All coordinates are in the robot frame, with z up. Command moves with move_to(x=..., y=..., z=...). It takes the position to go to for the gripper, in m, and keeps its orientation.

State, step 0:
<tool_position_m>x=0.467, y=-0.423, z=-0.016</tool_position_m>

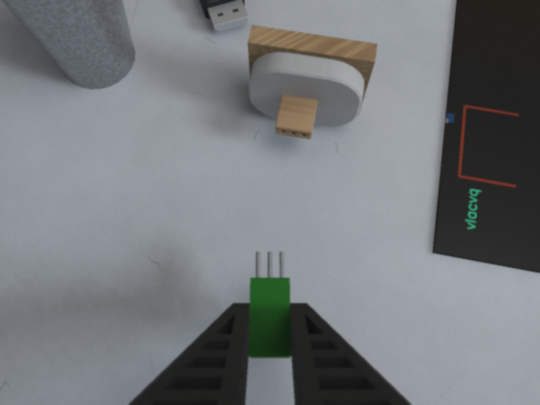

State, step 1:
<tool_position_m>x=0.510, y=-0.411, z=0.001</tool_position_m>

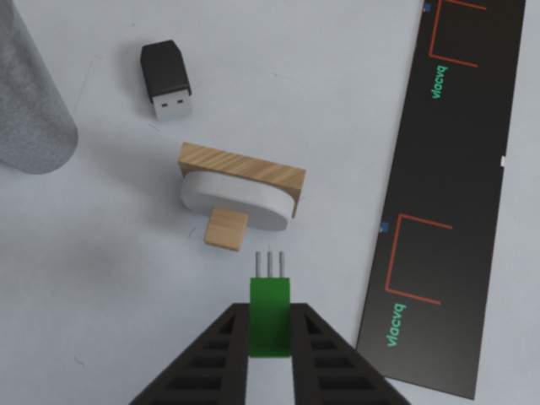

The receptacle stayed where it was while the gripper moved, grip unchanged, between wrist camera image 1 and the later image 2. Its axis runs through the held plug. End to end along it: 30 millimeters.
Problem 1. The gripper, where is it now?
x=0.510, y=-0.411, z=0.001
